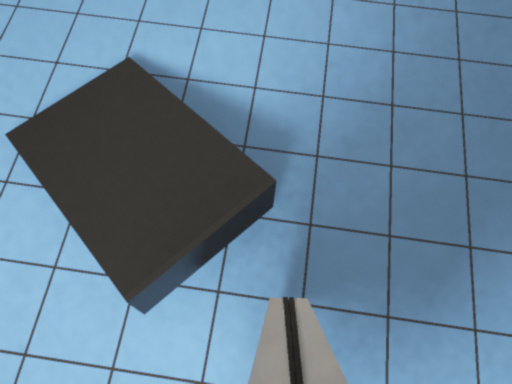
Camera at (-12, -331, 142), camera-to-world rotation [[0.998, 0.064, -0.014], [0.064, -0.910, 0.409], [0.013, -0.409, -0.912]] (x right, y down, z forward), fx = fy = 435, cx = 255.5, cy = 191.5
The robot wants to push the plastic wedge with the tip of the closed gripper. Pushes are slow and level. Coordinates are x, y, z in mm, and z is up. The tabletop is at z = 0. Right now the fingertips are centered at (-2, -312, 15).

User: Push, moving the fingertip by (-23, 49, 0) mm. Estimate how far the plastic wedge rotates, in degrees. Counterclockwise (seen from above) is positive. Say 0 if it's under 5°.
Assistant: 23

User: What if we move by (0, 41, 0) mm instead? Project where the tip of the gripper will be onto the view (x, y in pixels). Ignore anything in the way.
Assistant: (291, 188)
